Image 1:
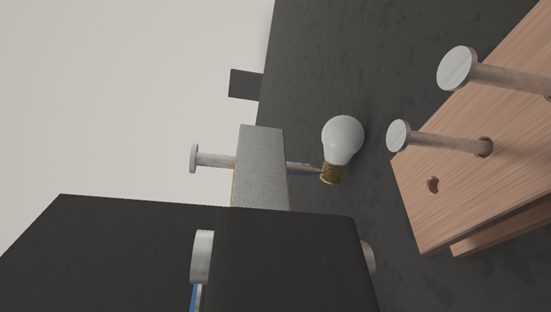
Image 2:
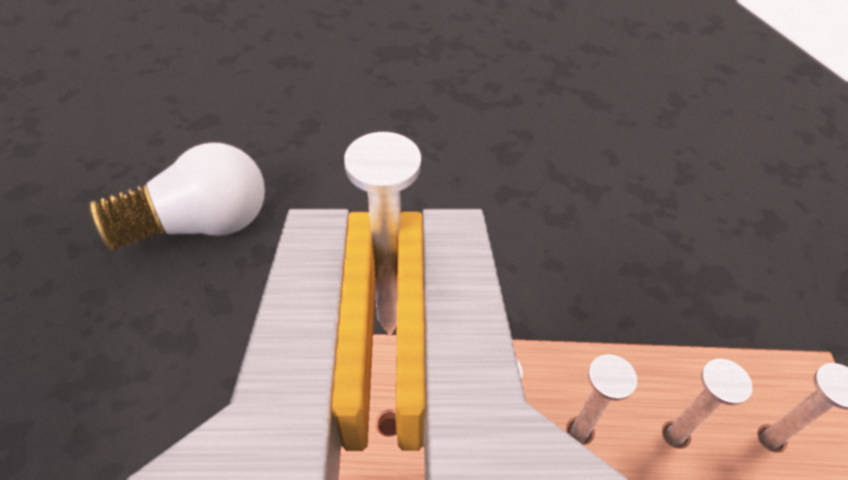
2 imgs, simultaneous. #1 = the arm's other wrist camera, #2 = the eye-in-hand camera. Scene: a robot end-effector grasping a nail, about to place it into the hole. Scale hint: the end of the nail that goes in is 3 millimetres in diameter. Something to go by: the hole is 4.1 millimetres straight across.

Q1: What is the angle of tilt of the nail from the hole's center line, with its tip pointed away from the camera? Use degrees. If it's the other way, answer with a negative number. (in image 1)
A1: +1
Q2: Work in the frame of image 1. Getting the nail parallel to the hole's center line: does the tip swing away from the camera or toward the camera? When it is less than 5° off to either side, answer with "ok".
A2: ok
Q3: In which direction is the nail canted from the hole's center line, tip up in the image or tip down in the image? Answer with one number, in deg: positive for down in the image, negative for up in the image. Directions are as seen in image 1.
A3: 0
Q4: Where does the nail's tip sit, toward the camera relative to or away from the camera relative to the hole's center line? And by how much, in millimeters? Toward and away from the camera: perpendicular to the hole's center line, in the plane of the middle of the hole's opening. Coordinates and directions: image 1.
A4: Toward, 0.8 mm
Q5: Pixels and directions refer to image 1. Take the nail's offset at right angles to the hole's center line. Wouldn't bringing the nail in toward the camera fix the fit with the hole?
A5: No
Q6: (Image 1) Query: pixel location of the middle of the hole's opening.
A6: (432, 185)
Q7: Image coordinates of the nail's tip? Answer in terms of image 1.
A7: (325, 171)
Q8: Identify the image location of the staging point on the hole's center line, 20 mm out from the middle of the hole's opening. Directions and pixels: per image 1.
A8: (361, 177)
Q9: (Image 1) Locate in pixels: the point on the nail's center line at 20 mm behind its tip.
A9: (241, 163)
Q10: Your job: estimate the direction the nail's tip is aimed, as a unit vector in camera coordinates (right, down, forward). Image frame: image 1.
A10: [0.98, 0.11, 0.18]
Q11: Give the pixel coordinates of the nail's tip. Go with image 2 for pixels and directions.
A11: (389, 333)
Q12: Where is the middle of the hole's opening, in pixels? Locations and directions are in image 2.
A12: (389, 422)
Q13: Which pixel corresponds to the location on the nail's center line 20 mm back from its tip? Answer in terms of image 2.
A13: (385, 235)
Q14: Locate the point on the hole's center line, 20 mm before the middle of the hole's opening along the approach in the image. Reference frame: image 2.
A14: (385, 368)
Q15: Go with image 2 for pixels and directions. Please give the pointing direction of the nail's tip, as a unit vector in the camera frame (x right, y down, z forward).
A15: [-0.03, 0.62, 0.79]
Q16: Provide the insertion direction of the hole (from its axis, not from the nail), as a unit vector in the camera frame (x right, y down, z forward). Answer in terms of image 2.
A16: [-0.02, 0.63, 0.78]
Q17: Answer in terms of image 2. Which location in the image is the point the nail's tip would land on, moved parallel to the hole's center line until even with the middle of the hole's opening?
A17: (395, 423)
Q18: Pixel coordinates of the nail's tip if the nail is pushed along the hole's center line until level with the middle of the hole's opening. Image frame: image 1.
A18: (435, 183)
